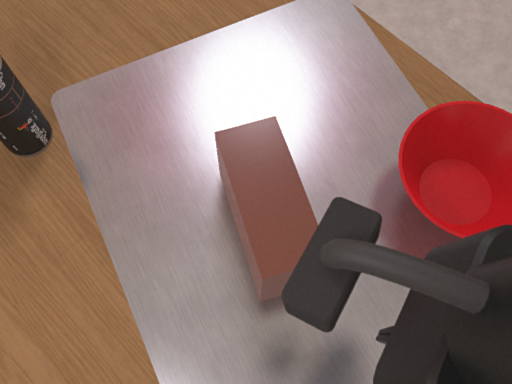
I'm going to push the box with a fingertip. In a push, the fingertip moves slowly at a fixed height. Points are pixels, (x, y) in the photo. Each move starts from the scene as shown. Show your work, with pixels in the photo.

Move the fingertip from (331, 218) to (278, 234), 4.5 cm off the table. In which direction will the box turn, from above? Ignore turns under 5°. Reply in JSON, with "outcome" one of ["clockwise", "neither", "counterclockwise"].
Center of mass: (267, 210)
Looking along the push, its line passes 2.5 cm left of the center of mass.
Pushing on the left turns it clockwise.
Answer: {"outcome": "clockwise"}

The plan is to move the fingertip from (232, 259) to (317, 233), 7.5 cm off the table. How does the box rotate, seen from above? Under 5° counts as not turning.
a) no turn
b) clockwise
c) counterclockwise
Center of mass: (267, 210)
Looking along the push, its line passes 4.4 cm right of the center of mass.
Pushing on the right turns it counterclockwise.
Answer: c

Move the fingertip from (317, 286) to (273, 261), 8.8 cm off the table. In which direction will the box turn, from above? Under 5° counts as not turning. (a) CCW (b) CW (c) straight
Center of mass: (267, 210)
Looking along the push, its line passes 5.1 cm left of the center of mass.
Pushing on the left turns it clockwise.
Answer: b

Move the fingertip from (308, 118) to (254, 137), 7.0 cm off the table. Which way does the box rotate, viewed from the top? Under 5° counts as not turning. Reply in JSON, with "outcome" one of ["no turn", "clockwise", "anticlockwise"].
Center of mass: (267, 210)
Looking along the push, its line passes 6.9 cm right of the center of mass.
Pushing on the right turns it counterclockwise.
Answer: {"outcome": "anticlockwise"}

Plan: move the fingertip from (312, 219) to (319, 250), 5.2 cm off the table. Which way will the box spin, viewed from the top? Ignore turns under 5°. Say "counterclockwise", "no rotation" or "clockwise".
Center of mass: (267, 210)
Looking along the push, its line passes 4.1 cm left of the center of mass.
The fingertip meets that side 81° from head-on, so it slides along it, and the force ends up near the center of mass.
Answer: no rotation

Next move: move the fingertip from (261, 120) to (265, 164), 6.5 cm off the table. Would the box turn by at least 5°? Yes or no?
Center of mass: (267, 210)
The line of the push goes through the center of mass.
That leaves almost no lever to turn it.
Answer: No
